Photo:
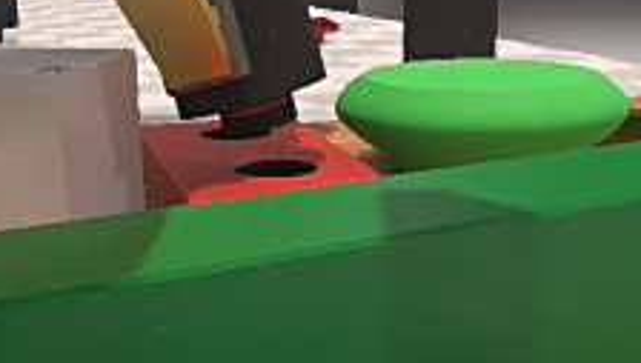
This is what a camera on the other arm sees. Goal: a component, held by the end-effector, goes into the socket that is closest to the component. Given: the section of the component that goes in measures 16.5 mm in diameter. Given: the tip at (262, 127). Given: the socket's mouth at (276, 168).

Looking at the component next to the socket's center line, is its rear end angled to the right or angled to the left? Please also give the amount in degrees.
left, 15°

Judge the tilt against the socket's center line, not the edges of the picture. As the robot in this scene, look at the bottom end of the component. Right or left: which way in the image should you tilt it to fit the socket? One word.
left

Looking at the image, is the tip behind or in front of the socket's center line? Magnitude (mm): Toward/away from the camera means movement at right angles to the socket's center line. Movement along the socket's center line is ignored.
Unclear from this view: somewhere between 1.0 mm in front and 12.0 mm behind. I'd look again from closer, or from another side.

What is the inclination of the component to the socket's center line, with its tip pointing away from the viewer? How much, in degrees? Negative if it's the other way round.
-3

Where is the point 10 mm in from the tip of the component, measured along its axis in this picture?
(249, 82)

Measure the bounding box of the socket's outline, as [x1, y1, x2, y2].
[235, 160, 316, 177]

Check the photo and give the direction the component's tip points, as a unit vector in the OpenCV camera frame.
[0.27, 0.93, 0.26]

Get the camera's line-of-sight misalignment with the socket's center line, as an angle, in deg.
78°

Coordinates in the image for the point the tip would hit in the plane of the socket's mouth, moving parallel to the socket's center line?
(263, 161)

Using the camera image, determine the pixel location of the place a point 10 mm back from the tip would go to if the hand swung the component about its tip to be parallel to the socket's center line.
(261, 81)

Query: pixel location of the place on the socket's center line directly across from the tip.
(275, 133)

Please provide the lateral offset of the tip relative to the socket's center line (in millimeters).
7.8 mm

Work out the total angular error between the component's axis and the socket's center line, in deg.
15°
